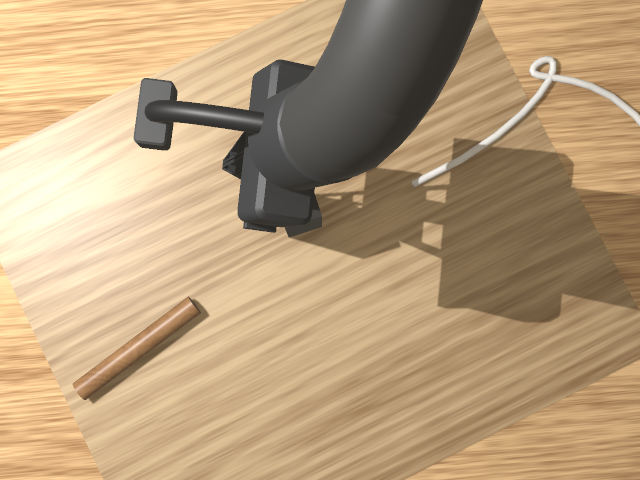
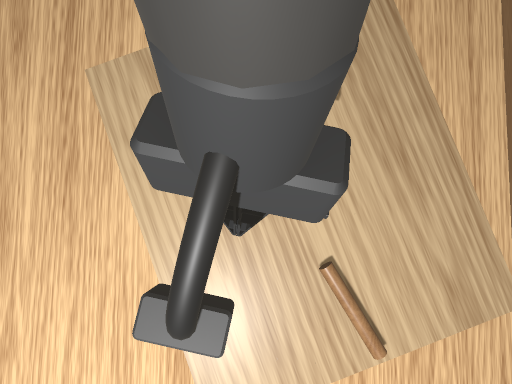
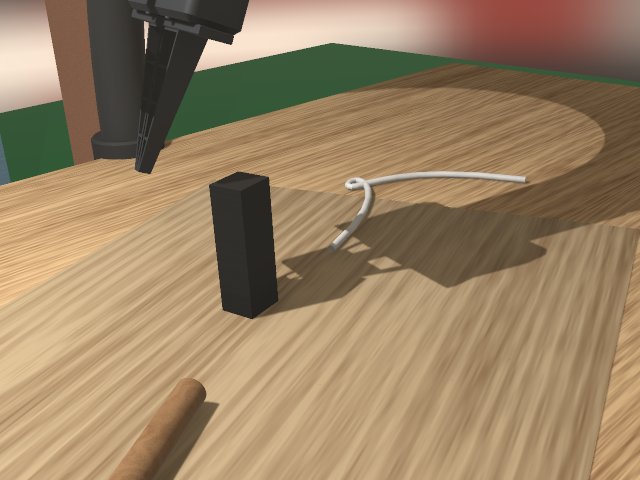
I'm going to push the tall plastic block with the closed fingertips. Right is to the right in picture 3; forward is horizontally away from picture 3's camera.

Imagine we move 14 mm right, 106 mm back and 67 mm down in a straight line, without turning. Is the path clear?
Yes
